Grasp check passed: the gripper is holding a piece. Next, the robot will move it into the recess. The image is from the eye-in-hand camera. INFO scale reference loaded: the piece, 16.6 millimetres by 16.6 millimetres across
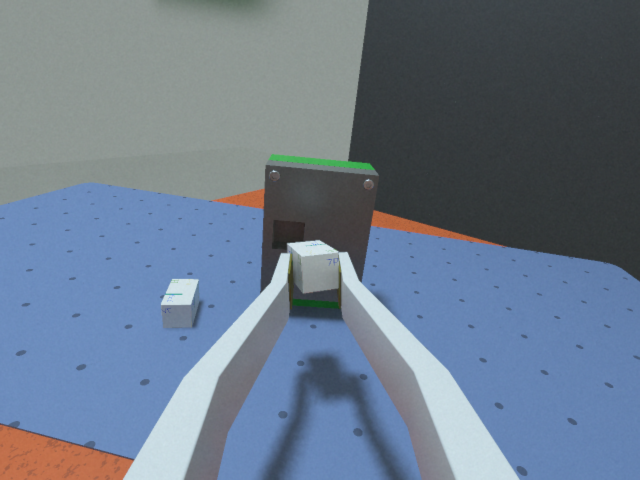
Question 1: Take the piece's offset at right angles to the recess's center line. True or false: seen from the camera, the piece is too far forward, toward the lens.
True

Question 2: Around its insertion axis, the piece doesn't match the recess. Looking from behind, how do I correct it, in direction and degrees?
Clockwise by 6°

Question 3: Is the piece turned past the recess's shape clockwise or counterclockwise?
counterclockwise

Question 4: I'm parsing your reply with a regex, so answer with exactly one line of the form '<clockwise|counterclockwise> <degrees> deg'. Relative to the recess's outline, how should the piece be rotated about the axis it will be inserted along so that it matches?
clockwise 6 deg

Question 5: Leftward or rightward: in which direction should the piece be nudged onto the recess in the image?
Leftward

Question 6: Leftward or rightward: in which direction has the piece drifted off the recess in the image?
Rightward

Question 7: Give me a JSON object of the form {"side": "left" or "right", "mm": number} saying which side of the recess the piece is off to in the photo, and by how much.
{"side": "right", "mm": 9.8}

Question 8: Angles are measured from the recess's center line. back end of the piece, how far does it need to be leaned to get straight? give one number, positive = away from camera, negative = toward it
+15°

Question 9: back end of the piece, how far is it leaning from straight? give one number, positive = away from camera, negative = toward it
-15°

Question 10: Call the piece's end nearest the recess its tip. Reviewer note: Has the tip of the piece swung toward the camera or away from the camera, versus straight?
The tip has swung 15° away from the camera.

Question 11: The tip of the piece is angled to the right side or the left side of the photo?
It is angled to the left side.

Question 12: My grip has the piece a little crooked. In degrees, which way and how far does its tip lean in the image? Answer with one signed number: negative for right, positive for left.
13°

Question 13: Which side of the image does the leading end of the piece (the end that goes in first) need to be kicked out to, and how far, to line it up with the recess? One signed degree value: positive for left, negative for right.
-13°
